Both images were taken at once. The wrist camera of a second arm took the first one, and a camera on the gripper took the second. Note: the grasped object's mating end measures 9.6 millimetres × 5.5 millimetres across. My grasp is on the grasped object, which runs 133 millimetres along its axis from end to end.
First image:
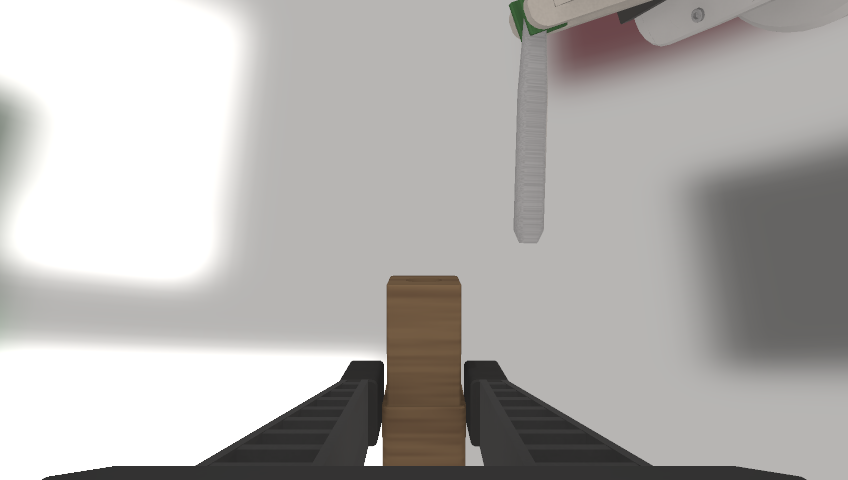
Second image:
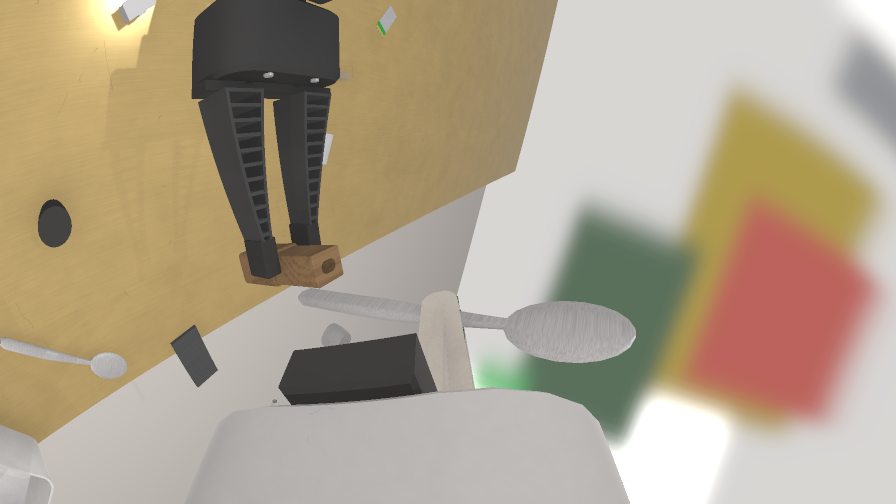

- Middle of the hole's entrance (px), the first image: (424, 279)
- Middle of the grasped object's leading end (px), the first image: (528, 243)
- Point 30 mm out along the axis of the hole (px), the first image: (424, 182)
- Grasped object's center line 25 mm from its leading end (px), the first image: (530, 162)
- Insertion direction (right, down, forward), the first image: [0.00, 1.00, 0.08]
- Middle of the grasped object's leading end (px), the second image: (302, 295)
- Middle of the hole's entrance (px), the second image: (328, 265)
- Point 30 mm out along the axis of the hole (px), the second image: (373, 267)
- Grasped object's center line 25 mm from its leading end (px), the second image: (342, 302)
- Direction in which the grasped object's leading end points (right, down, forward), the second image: [-0.92, -0.04, 0.40]
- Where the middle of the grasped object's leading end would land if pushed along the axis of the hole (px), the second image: (286, 293)
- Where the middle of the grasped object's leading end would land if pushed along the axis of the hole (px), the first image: (527, 278)
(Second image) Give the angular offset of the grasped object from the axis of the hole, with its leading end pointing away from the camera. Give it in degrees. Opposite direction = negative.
0
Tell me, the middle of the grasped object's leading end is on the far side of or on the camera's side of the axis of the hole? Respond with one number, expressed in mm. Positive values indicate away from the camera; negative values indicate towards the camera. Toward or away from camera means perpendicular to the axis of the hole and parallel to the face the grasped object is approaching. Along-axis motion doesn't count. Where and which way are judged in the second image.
-28.7
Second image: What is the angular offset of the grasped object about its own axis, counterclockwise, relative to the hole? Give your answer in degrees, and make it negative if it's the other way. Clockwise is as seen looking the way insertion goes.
11
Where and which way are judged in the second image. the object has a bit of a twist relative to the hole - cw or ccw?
ccw
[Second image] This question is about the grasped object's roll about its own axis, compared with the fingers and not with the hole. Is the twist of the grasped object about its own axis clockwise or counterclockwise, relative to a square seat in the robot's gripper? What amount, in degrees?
1° clockwise
